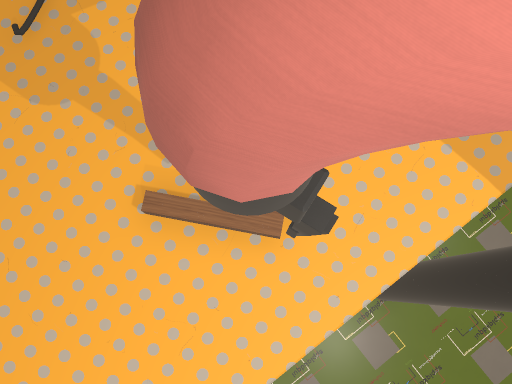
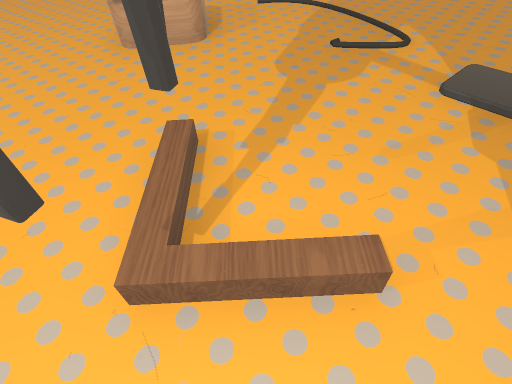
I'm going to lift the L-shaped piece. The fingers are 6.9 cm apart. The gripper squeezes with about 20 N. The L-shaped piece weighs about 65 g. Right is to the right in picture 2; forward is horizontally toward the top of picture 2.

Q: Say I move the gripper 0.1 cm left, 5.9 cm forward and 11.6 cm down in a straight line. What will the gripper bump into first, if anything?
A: The L-shaped piece
